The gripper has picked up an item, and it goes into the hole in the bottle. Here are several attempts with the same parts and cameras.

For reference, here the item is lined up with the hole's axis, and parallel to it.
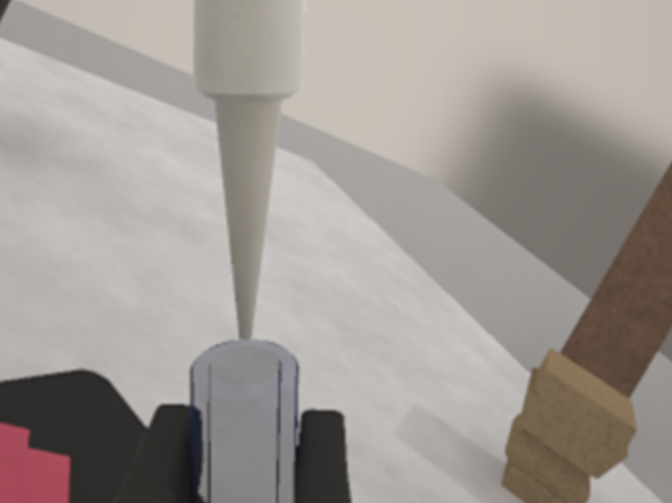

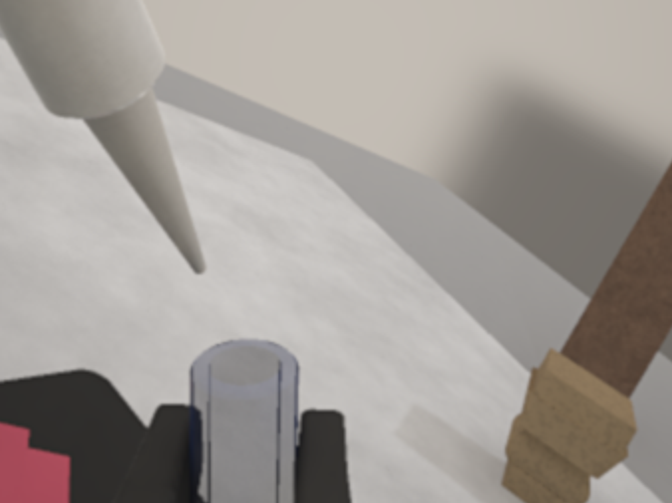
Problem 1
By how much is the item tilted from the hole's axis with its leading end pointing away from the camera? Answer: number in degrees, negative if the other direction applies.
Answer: +27
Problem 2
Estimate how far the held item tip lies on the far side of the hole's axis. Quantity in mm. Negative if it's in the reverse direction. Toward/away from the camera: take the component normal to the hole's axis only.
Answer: +3.9
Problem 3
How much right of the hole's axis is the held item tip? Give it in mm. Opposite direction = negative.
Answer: -5.2
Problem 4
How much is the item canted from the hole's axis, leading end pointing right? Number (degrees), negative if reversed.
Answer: +17
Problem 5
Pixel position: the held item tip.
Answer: [200, 269]
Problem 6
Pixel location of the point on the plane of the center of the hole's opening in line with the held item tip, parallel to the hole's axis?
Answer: [200, 349]

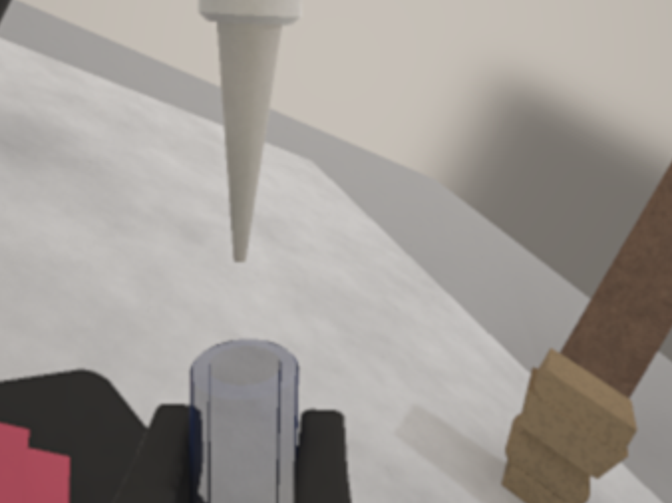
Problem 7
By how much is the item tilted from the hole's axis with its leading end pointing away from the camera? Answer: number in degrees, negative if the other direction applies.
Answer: -3
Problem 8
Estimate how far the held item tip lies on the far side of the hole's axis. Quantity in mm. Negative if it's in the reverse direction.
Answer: +3.8
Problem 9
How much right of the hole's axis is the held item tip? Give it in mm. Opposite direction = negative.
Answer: -0.8
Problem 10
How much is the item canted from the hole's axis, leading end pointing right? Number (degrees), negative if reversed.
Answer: -2
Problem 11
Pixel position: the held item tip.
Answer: [239, 260]
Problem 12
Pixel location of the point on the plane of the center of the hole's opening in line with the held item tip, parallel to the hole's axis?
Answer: [238, 347]

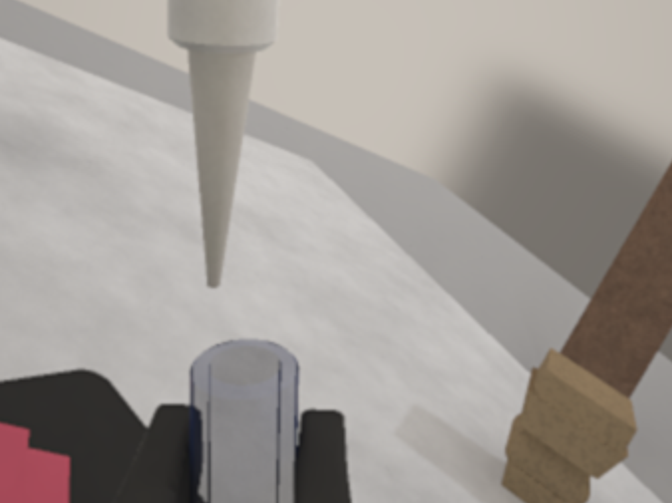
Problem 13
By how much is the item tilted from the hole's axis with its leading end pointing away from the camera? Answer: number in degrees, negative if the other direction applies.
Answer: +3
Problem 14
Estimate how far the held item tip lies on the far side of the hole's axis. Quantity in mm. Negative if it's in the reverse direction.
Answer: +2.3
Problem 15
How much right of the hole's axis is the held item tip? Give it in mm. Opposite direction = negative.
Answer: -3.6
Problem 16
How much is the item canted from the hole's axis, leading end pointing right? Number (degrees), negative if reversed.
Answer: -2
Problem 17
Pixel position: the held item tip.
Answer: [213, 284]
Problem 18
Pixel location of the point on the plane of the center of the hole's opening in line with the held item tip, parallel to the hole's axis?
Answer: [213, 355]

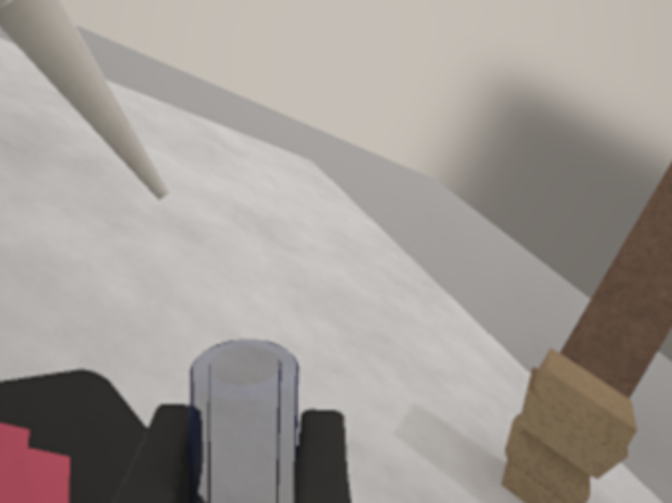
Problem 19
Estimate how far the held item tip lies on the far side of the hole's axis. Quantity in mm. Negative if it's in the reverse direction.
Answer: +7.9
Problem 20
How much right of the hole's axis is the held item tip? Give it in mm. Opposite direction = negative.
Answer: -9.4
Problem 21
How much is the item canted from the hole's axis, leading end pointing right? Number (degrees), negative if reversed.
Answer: +34
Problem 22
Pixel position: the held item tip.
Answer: [163, 196]
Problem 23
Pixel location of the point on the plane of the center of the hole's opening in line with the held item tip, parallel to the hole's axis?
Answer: [164, 335]

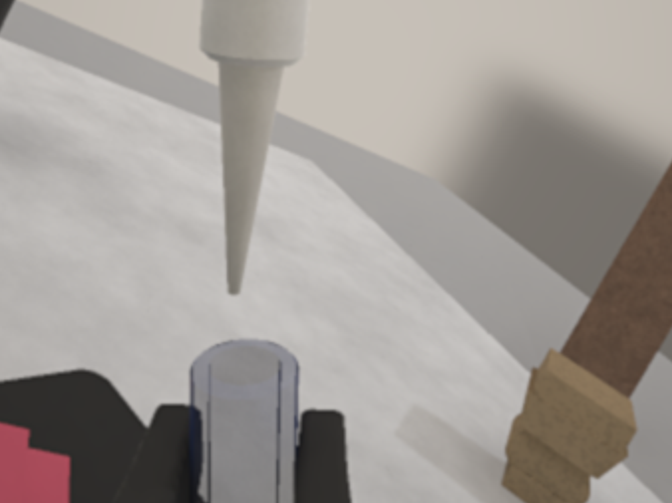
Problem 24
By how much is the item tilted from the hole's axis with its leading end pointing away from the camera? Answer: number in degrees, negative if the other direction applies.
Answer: +2
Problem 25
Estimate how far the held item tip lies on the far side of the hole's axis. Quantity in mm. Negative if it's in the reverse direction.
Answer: +4.0
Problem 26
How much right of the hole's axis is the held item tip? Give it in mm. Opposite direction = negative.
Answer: -1.4
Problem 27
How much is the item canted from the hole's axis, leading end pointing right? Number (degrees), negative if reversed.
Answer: -4
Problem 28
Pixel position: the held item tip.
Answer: [233, 292]
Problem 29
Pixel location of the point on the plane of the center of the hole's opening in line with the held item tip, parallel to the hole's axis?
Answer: [233, 347]

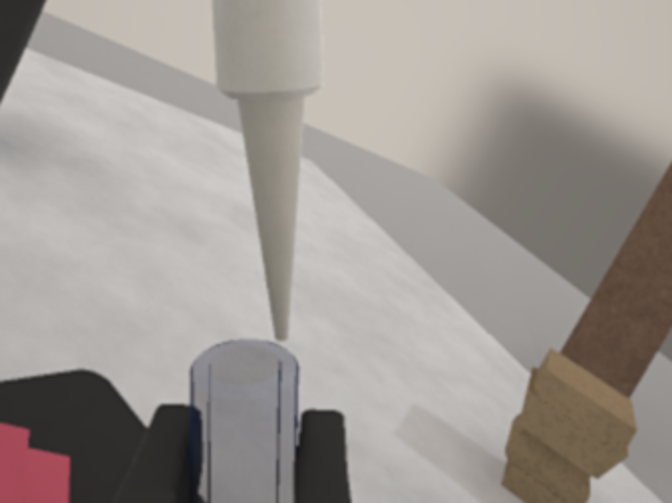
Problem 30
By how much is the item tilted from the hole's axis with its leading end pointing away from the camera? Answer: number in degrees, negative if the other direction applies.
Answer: -3
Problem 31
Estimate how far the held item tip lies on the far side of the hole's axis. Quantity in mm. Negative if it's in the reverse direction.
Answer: -0.7
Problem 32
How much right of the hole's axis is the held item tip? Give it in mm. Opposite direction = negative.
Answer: +4.1
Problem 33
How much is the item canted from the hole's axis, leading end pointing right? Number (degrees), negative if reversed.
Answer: +3
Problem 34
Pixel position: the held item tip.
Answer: [281, 338]
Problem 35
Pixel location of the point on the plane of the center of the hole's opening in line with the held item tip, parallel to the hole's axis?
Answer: [281, 367]

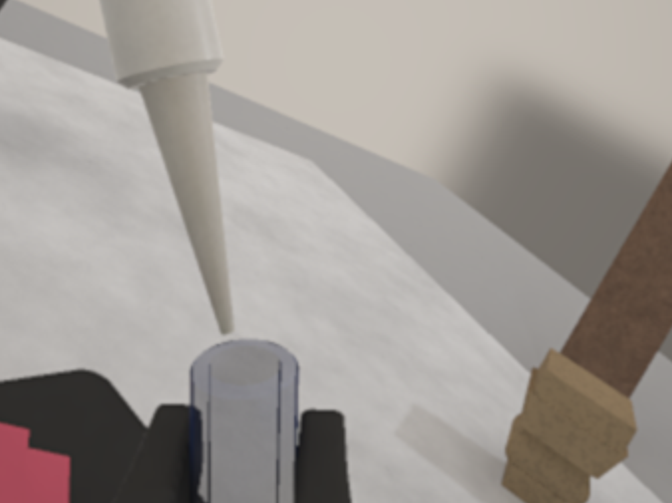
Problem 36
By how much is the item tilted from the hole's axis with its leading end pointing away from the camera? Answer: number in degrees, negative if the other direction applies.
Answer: -13
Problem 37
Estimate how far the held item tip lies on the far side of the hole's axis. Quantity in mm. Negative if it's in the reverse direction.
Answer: -3.7
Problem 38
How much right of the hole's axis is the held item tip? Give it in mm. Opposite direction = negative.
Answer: -1.9
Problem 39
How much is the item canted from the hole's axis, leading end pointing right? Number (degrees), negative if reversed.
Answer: +13
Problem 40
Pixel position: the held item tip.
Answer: [227, 332]
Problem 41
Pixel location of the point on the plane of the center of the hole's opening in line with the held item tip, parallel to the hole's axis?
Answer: [227, 384]
